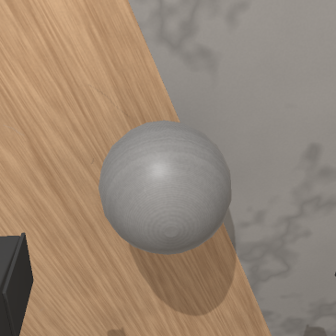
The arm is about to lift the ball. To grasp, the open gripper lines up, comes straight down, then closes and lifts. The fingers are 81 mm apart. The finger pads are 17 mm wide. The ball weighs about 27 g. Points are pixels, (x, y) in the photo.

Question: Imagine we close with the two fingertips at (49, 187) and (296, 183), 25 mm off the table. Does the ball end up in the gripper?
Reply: Yes
